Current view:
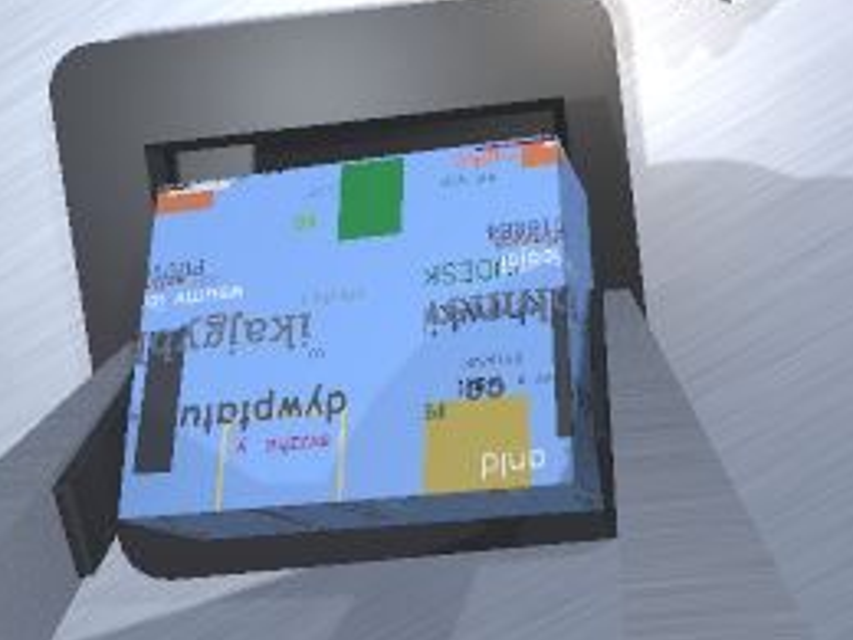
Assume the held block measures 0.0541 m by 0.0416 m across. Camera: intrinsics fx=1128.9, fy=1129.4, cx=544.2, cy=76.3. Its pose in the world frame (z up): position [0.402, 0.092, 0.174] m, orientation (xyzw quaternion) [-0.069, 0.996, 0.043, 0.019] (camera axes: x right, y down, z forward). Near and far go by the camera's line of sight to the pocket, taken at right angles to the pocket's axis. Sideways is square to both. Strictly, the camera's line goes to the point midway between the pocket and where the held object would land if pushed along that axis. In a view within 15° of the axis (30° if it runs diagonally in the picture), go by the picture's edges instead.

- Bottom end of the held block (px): (402, 362)
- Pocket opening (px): (373, 288)
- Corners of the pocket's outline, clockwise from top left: (158, 156), (551, 111), (588, 419), (203, 457)
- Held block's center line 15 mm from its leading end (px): (364, 333)
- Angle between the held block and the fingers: 45.4°
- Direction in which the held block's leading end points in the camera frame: [0.21, 0.46, 0.86]
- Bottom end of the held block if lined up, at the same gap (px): (353, 316)
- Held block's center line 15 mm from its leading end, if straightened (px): (382, 403)
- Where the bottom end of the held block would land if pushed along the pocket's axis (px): (419, 330)
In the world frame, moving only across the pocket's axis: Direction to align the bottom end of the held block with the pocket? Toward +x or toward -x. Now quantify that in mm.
7.6 mm +x
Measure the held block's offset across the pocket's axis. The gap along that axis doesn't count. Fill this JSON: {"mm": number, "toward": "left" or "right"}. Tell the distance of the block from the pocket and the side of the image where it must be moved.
{"mm": 9.1, "toward": "left"}
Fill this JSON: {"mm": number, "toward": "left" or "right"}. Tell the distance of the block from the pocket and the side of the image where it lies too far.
{"mm": 9.1, "toward": "right"}
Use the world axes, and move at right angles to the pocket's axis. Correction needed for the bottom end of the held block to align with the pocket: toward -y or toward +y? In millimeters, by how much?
5.4 mm -y
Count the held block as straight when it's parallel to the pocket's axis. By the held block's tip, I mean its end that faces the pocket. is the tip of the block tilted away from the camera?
yes
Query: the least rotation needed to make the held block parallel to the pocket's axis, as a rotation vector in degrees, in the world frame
[-30, -15, 0]
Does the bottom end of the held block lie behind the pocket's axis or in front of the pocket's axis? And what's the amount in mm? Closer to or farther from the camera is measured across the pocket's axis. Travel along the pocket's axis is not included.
2.0 mm behind
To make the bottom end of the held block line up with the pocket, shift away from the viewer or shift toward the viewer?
Toward
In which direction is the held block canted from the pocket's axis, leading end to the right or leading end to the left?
Right
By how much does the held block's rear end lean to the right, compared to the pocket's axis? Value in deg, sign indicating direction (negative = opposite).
-25.2
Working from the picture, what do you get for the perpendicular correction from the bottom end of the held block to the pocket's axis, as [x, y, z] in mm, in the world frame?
[7.6, -5.4, 0.0]
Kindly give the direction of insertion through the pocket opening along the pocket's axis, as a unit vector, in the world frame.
[0.00, 0.00, -1.00]
